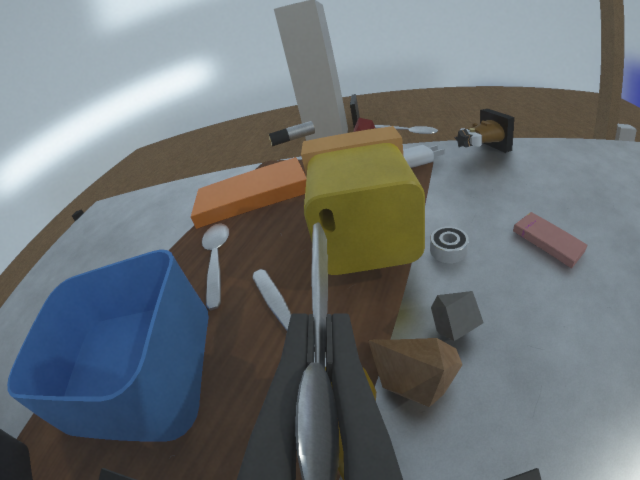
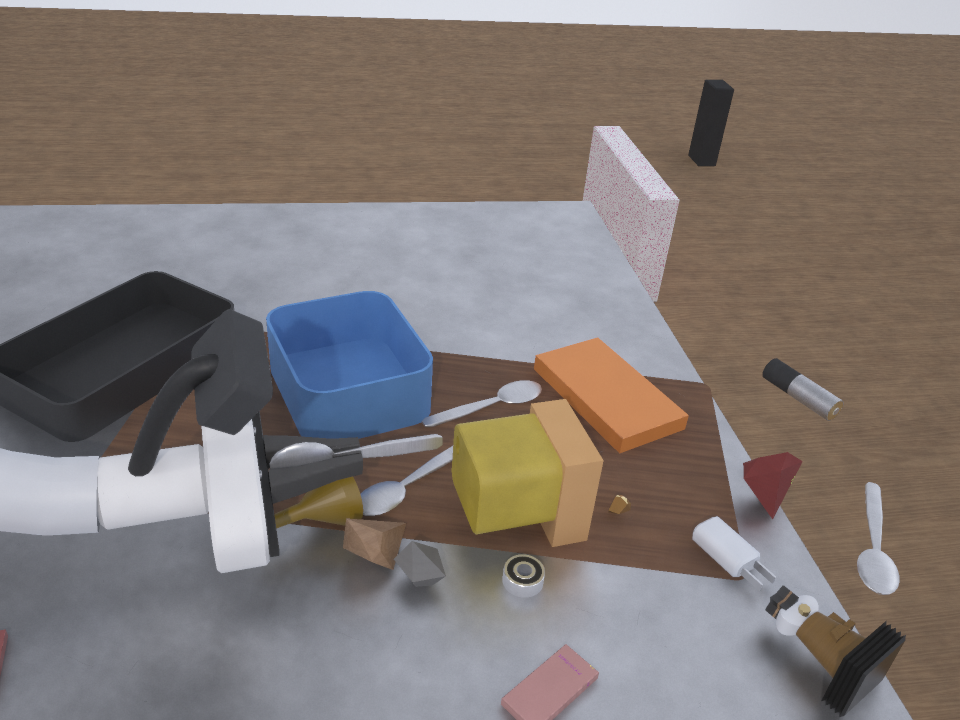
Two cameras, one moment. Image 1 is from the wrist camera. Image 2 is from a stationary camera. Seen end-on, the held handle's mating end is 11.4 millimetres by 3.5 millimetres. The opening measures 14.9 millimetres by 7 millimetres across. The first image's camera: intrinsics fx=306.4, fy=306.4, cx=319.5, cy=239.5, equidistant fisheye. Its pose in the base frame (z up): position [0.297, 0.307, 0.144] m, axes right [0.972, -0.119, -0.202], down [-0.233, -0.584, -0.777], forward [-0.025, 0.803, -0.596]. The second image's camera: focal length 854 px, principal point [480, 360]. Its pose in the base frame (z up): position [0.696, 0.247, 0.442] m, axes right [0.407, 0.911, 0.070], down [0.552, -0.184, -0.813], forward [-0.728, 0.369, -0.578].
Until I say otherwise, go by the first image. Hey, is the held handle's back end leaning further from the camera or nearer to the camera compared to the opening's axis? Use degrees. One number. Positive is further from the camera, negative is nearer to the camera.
0
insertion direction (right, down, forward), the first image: [0.00, -0.61, 0.79]
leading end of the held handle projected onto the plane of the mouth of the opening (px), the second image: [456, 438]
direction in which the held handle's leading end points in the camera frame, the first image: [0.00, -0.61, 0.79]

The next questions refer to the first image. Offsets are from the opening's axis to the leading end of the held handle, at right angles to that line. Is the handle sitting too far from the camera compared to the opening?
No

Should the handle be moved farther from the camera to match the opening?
Yes
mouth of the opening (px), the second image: [457, 445]
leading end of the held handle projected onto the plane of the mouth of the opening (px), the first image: [319, 216]
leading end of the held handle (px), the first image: [319, 228]
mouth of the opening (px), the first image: [327, 221]
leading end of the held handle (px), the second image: [442, 440]

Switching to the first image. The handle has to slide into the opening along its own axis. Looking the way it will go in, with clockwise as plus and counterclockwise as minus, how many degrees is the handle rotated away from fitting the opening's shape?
-10°

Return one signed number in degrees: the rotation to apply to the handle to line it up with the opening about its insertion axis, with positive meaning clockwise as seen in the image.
10
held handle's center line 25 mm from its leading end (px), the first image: [319, 263]

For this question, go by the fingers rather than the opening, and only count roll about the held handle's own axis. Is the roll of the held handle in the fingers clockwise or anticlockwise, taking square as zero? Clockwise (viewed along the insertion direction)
anticlockwise

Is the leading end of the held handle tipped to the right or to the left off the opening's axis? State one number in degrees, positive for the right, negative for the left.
0
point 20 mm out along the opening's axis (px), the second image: [429, 449]
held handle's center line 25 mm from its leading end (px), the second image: [405, 446]

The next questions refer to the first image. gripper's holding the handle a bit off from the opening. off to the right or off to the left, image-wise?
to the left

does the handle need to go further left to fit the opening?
no
